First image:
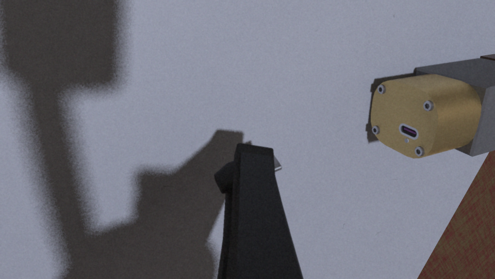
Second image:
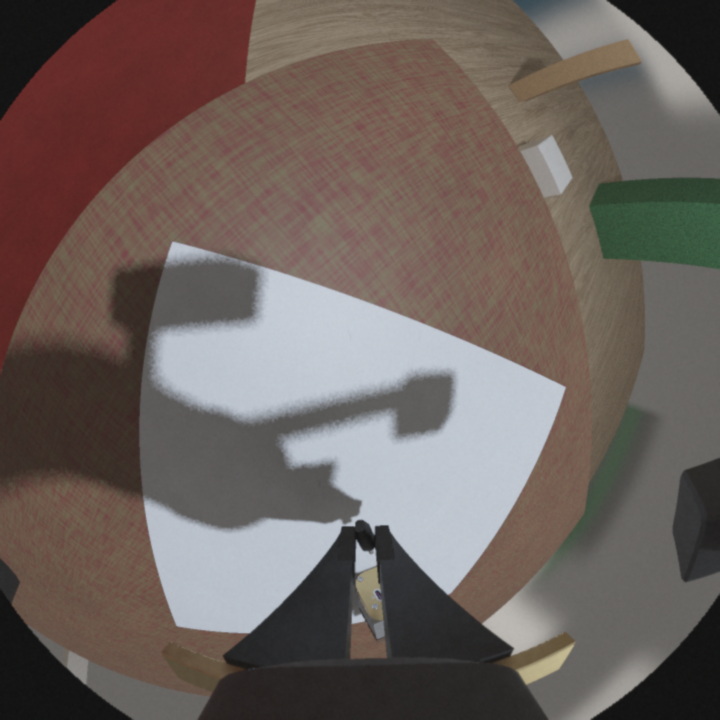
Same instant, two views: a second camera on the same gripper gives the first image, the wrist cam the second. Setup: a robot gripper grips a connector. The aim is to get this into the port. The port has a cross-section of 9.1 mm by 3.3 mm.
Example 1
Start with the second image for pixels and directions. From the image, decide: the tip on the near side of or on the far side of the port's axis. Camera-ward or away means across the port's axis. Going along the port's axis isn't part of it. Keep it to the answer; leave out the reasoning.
far side
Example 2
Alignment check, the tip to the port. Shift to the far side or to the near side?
near side
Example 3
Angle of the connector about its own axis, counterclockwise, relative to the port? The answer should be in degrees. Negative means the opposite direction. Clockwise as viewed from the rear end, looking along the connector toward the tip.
-22
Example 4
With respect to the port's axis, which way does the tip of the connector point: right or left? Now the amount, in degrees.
9° right
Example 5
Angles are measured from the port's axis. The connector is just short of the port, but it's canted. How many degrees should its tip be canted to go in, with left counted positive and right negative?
+9°
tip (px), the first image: (276, 160)
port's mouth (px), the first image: (408, 131)
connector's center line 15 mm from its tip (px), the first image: (241, 174)
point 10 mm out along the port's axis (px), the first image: (391, 135)
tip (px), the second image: (371, 548)
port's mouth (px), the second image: (378, 594)
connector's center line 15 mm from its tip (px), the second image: (364, 535)
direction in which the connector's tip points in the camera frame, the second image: [0.25, 0.92, 0.30]
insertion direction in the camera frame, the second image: [0.10, 0.96, 0.26]
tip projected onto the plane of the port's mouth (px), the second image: (378, 593)
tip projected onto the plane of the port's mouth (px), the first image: (406, 130)
